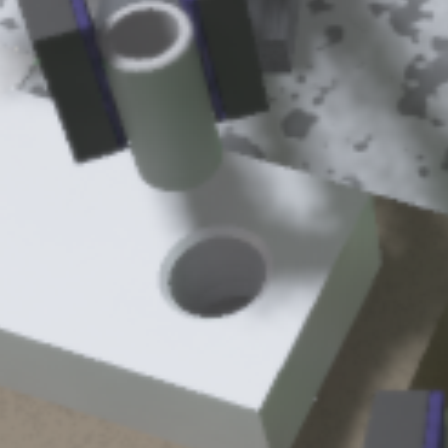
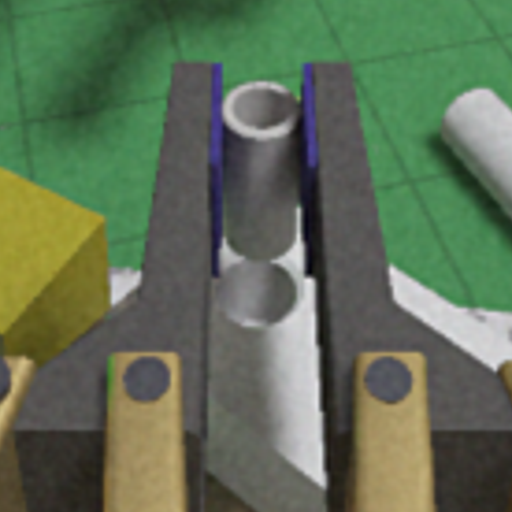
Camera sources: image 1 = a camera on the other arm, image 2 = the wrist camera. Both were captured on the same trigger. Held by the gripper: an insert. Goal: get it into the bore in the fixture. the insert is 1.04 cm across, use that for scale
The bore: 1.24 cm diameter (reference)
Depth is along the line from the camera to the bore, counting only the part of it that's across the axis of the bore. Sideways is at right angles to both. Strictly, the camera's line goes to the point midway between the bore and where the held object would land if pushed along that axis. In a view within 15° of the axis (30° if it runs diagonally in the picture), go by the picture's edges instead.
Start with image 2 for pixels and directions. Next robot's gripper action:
Shift the insert 5.4 mm away from the camera. Then push it straight in.
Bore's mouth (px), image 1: (216, 272)
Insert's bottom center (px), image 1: (179, 157)
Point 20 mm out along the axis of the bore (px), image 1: (190, 179)
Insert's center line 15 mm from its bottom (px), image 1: (157, 78)
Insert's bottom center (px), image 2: (260, 231)
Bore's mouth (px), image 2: (256, 286)
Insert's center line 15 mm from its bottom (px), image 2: (261, 152)
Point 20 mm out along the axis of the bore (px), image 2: (257, 190)
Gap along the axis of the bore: 17.9 mm
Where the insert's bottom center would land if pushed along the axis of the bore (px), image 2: (259, 317)
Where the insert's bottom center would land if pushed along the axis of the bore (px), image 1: (203, 240)
